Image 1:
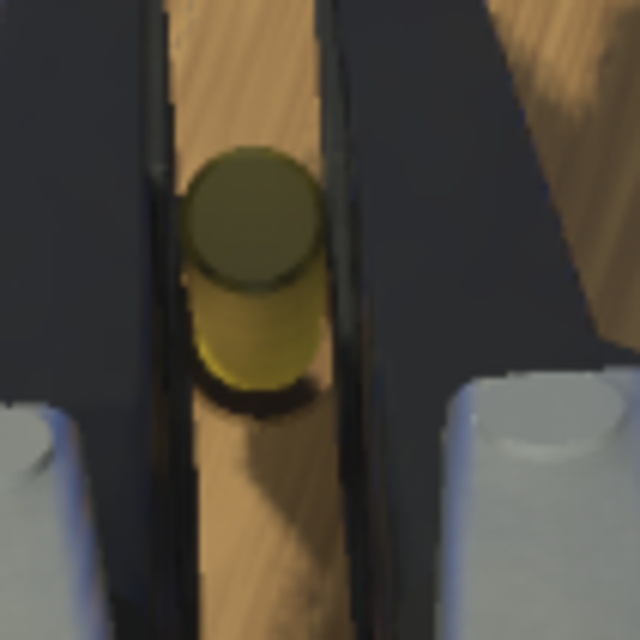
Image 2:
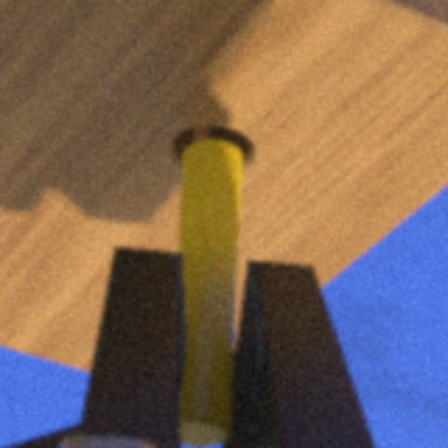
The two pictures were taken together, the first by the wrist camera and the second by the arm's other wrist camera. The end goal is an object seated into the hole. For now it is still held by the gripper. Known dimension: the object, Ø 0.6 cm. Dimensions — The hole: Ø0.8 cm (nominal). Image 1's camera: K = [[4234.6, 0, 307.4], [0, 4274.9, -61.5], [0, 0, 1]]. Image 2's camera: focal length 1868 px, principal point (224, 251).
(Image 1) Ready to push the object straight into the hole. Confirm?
Yes. It's lined up and straight, so slide it straight in.
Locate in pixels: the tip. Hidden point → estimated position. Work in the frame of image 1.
(259, 328)
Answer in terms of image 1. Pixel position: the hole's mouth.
(261, 332)
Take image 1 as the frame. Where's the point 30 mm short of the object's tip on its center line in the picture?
(253, 223)
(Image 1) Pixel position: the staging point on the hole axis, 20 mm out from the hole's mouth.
(257, 267)
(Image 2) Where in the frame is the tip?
(212, 153)
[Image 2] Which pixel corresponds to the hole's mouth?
(212, 151)
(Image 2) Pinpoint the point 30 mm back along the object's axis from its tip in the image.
(198, 422)
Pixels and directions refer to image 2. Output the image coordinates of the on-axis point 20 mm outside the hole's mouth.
(202, 325)
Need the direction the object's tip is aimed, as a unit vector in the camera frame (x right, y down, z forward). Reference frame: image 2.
[0.04, -0.85, 0.53]
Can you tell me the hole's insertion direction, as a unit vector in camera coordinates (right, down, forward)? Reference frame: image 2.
[0.04, -0.85, 0.53]
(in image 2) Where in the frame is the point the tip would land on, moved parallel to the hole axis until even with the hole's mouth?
(213, 152)
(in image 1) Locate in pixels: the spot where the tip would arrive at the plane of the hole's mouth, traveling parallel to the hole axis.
(259, 328)
